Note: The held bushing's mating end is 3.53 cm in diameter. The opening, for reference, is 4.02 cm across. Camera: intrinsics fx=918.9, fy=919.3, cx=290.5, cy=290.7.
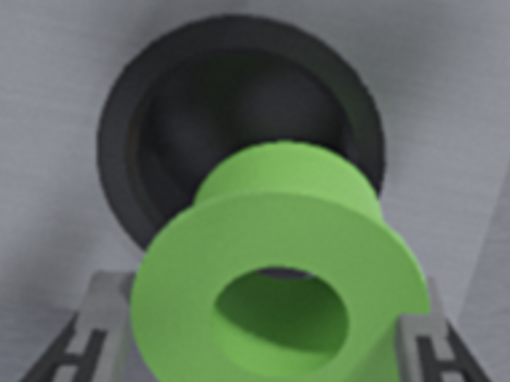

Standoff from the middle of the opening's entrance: 10 mm
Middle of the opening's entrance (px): (241, 163)

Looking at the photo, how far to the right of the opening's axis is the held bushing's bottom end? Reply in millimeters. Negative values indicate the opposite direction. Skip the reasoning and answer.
9
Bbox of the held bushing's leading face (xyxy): [191, 143, 381, 307]
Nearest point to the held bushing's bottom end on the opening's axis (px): (238, 184)

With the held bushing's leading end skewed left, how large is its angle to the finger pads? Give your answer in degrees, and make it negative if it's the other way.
-2
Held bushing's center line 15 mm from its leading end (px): (283, 275)

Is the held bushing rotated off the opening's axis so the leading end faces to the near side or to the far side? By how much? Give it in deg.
5 degrees to the near side

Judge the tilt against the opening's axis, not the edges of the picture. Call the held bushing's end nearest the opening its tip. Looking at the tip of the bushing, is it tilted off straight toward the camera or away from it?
Toward
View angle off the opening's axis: 22 degrees

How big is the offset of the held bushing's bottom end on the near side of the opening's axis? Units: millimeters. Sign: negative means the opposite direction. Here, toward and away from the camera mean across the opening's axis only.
-8
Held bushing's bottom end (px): (286, 230)
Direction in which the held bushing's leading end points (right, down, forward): [0.04, -0.57, 0.82]
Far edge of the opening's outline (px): (236, 257)
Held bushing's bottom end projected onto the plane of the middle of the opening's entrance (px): (287, 207)
